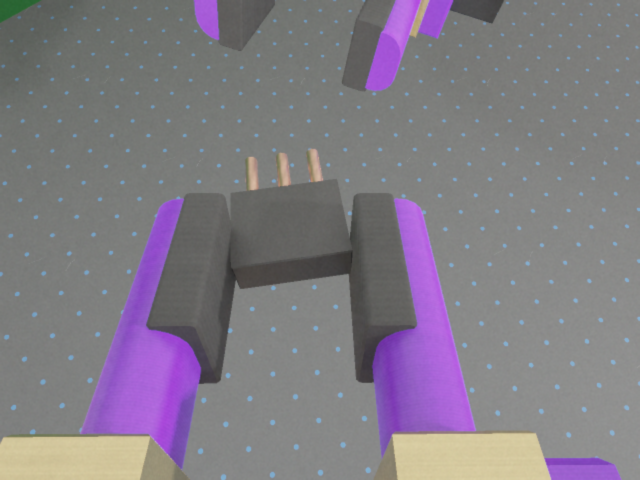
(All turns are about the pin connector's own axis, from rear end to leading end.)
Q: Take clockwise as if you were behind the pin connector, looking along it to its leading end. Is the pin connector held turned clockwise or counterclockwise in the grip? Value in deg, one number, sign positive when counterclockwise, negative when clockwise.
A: 4
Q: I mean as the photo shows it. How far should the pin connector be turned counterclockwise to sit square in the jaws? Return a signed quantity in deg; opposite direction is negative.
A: -4
